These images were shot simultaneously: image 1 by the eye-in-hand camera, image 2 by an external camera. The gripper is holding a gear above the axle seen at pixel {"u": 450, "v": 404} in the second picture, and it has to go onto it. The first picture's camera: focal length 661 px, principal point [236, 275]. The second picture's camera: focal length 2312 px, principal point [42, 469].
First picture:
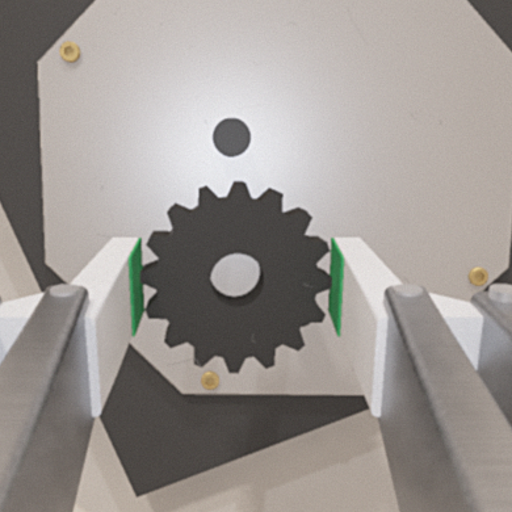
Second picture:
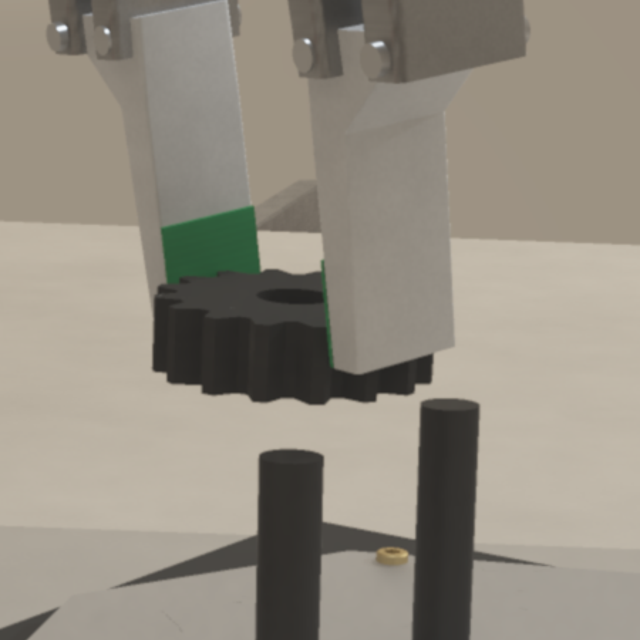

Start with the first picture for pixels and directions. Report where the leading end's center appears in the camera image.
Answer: [234, 271]
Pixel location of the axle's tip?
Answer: [231, 137]
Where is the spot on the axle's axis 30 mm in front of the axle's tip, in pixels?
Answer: [232, 132]
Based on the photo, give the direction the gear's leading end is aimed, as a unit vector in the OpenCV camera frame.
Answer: [-0.06, -0.18, 0.98]
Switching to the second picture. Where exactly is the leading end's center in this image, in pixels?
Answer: [291, 370]
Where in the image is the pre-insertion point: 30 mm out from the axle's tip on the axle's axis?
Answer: [457, 214]
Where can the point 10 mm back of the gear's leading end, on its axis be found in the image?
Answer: [294, 305]
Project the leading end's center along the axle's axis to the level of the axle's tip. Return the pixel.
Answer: [290, 426]
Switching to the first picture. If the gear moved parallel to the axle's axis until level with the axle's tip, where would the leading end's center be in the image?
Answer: [234, 265]
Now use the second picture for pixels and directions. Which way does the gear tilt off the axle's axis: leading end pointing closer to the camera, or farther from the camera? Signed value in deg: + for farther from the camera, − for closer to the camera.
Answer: 2
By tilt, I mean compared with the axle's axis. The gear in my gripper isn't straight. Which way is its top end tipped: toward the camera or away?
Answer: Toward the camera.
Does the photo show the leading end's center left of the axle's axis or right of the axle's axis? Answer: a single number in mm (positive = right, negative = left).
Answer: -24.4
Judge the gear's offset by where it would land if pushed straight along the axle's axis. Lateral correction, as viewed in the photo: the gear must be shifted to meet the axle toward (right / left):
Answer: Right
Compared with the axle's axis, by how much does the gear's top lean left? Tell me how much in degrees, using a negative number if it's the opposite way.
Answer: -1
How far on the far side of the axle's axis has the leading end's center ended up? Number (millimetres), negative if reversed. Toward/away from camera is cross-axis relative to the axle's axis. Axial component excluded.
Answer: -19.1
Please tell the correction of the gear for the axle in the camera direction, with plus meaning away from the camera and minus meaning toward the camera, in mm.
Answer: +19.1 mm
